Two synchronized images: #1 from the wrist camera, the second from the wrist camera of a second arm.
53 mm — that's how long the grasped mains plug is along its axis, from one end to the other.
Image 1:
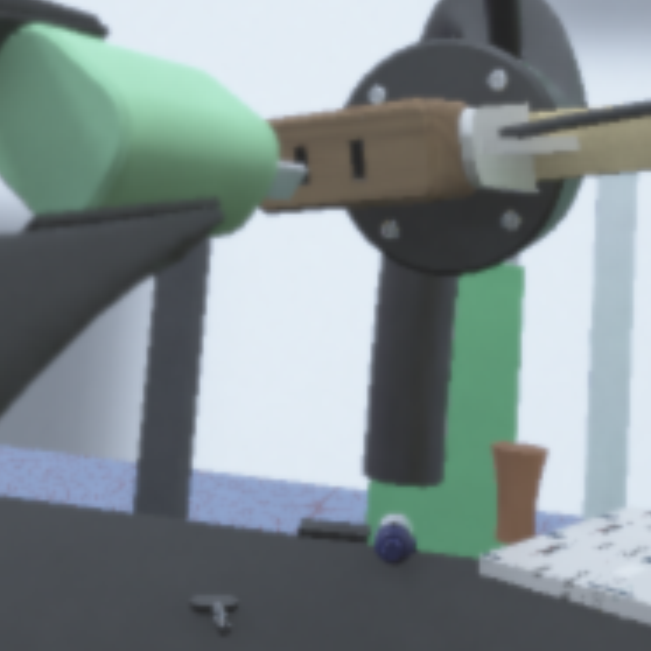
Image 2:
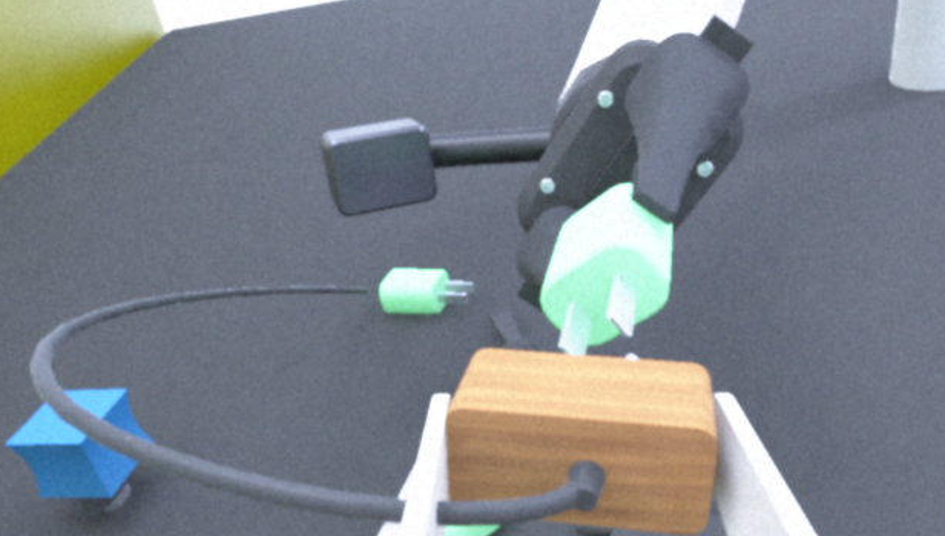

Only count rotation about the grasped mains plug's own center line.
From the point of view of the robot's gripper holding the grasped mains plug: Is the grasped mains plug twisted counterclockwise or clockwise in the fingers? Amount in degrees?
18 degrees counterclockwise
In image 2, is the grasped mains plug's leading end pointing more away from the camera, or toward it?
toward
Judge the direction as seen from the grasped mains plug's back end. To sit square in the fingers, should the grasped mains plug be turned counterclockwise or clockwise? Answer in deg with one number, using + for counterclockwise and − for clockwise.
-18
